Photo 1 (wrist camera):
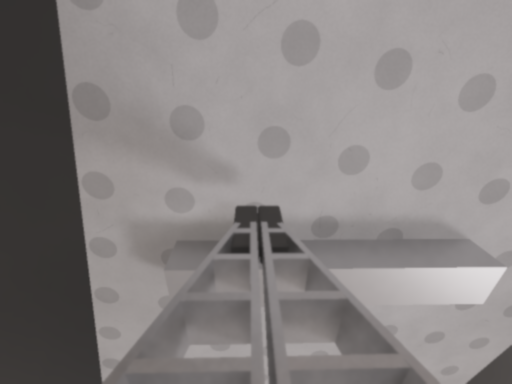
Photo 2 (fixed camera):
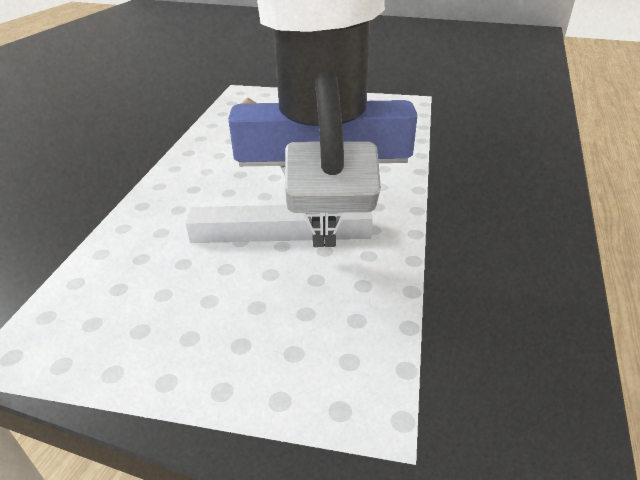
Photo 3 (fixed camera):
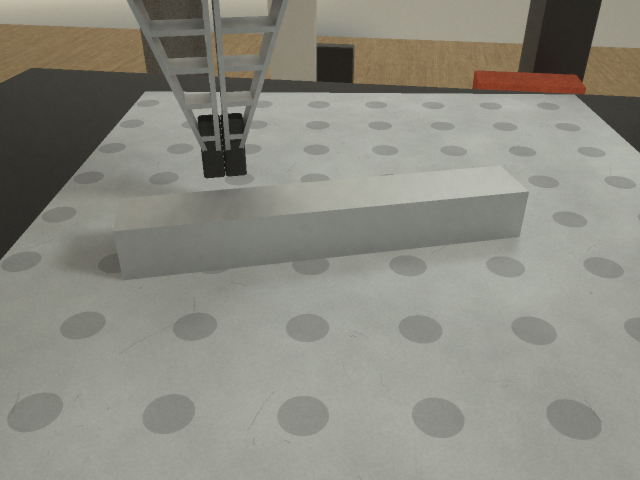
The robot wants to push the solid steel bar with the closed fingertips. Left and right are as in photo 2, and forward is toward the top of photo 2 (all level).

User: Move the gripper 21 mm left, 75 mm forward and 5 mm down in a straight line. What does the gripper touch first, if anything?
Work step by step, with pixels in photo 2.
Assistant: Path of the gripper's tip: (324, 244) to (301, 200)
Height above the table: 16 mm to 11 mm
After 24 mm, a finger hits the solid steel bar at (308, 220).
Answer: The solid steel bar
